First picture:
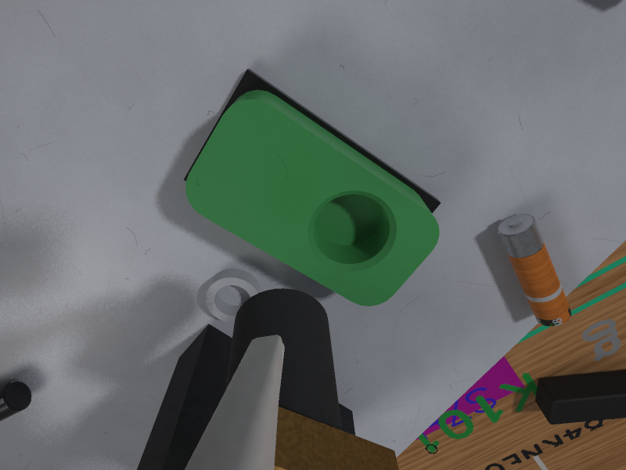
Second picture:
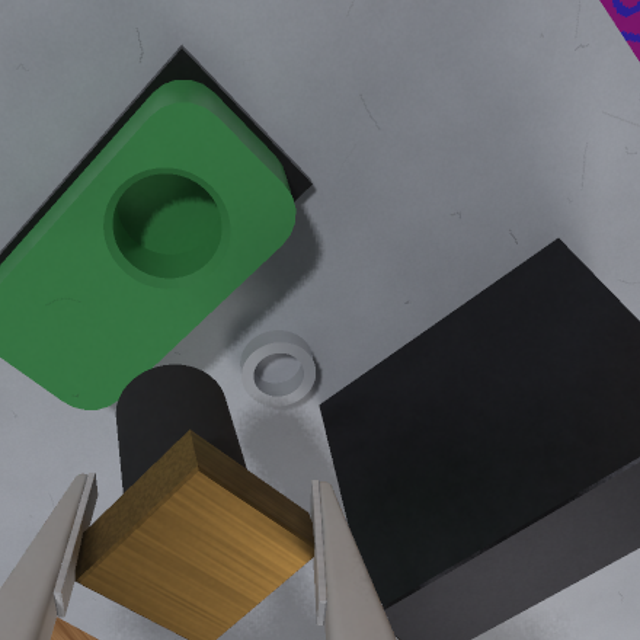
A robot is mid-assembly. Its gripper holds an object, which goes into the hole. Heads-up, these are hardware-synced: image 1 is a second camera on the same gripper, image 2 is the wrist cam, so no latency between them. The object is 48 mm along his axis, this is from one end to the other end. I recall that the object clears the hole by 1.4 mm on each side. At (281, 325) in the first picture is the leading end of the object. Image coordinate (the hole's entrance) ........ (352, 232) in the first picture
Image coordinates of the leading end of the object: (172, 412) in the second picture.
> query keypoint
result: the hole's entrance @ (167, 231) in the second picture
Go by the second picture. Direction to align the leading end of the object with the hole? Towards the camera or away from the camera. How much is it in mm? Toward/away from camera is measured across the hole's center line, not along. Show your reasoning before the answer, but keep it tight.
The second picture: leading end at (172, 412), hole at (167, 231)
The first picture: leading end at (281, 325), hole at (352, 232)
Let g be the gap along the axis, d the offset away from the second picture's camera, and s the offset to the right in the second picture
s ≈ 2.3 mm
In the second picture it looks 37.4 mm out along the axis: 0.37 g + 0.93 d - 0.01 s = 37.4
In the first picture it looks 18.5 mm out along the axis: 0.43 g - 0.13 d + 0.89 s = 18.5
Solving: g = 45.0 mm, d = 22.3 mm
So: Towards, 22.3 mm
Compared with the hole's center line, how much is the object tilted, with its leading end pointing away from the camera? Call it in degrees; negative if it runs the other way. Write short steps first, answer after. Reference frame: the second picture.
If it were straight, the object would be seen about 34° from end-on
It's seen about 33° from end-on
Its rear end leans 34 - 33 = 1° towards the camera, so its leading end points away from the camera
So: 1
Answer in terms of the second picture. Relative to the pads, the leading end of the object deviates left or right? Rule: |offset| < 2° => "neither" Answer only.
Left
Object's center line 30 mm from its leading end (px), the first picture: (281, 433)
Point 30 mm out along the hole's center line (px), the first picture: (363, 278)
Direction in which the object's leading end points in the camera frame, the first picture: [-0.06, -0.52, 0.85]
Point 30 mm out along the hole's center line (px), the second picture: (165, 284)
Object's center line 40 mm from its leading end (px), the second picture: (196, 537)
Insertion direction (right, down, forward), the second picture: [-0.08, -0.58, 0.81]
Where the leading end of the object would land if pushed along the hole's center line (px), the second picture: (174, 315)
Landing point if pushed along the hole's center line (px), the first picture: (287, 246)
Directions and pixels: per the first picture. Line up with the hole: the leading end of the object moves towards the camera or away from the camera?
Towards
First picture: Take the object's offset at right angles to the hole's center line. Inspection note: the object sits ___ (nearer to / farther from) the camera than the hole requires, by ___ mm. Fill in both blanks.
Farther from, 3.0 mm
